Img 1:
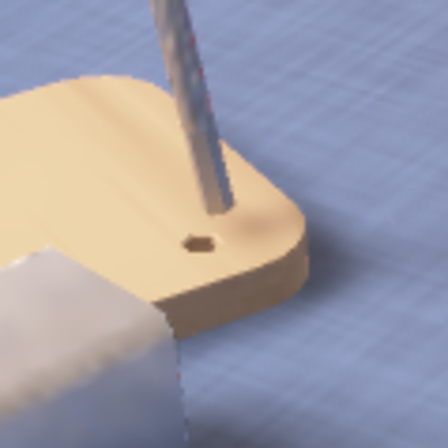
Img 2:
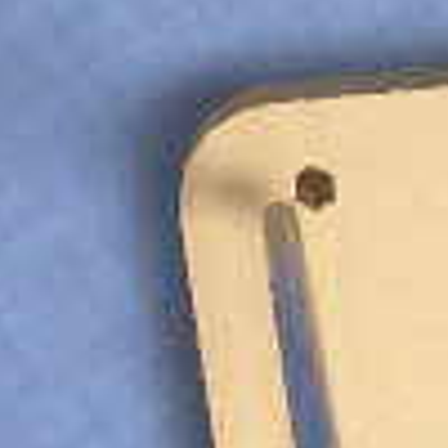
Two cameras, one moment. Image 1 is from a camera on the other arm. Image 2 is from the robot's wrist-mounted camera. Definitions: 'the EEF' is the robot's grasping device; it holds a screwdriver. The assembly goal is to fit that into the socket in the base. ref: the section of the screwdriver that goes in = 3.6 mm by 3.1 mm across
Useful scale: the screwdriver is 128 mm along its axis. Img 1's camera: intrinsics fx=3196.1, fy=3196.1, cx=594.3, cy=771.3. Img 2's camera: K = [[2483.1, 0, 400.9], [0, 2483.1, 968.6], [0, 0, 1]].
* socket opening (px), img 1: [201, 242]
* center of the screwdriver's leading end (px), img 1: [219, 208]
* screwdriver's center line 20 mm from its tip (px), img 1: [176, 37]
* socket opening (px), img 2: [312, 188]
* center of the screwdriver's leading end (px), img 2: [279, 217]
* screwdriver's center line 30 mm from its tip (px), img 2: [306, 382]
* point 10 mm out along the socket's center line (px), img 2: [309, 232]
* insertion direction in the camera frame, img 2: [0.00, -0.62, 0.78]
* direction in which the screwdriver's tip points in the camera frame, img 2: [-0.11, -0.66, 0.74]
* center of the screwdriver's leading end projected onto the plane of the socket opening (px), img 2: [280, 206]
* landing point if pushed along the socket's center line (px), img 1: [221, 229]
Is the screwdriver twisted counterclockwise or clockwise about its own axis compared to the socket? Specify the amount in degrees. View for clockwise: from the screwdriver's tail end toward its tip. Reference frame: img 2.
clockwise, 4.5 degrees
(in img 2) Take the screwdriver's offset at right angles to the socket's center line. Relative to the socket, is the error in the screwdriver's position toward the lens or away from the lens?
Away from the lens
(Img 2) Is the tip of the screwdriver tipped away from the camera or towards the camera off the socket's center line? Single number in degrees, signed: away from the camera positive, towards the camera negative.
-2.8
